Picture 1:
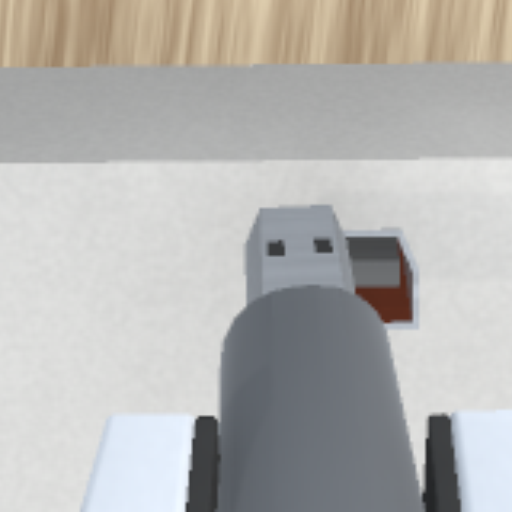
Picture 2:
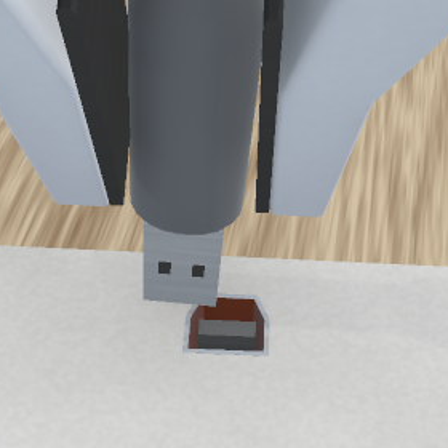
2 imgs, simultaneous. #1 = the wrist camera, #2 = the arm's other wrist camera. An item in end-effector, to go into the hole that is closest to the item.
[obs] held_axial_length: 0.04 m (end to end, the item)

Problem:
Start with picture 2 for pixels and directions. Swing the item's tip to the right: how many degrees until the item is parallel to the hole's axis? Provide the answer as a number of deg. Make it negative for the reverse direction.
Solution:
4
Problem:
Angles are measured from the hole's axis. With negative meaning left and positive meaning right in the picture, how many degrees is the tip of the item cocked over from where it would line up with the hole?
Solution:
-4°
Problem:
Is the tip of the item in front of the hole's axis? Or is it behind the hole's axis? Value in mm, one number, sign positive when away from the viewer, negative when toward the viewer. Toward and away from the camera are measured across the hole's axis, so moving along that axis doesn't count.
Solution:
4.6
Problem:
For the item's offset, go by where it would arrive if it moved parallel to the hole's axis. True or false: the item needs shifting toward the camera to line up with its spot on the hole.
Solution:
True
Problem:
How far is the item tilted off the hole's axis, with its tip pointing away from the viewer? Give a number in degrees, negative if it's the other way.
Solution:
0
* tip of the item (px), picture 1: [295, 248]
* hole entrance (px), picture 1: [361, 279]
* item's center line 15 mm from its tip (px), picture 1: [308, 384]
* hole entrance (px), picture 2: [227, 323]
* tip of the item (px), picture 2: [182, 280]
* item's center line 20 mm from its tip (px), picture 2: [190, 138]
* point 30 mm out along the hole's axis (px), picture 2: [229, 100]
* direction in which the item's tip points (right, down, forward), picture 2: [-0.13, 0.61, 0.78]
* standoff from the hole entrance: 2.2 mm
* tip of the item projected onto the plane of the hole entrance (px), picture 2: [182, 293]
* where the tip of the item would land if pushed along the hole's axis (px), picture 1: [296, 232]
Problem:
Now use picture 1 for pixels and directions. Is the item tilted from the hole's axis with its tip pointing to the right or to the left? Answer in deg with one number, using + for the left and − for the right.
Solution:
4
